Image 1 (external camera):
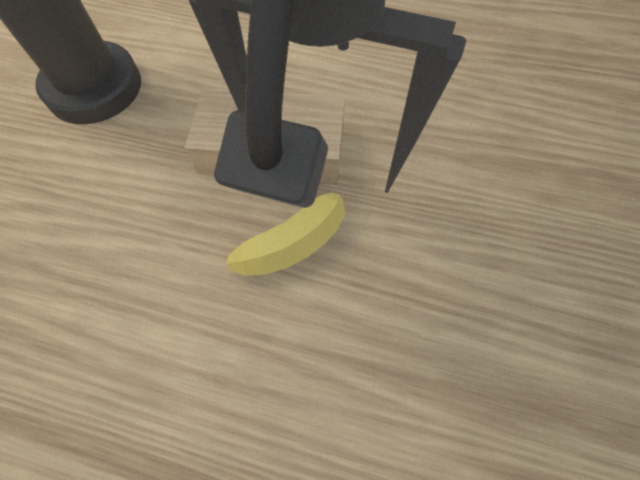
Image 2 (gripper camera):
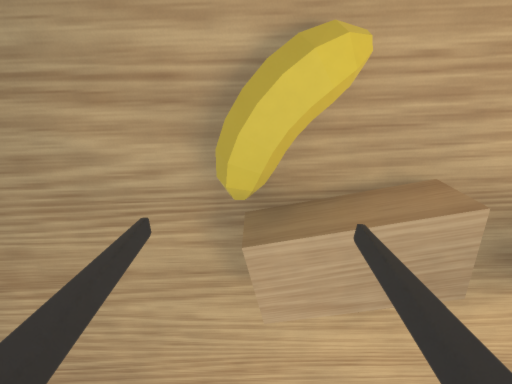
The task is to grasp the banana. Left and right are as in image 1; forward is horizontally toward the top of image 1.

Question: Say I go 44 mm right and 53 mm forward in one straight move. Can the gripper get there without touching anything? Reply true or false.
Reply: true
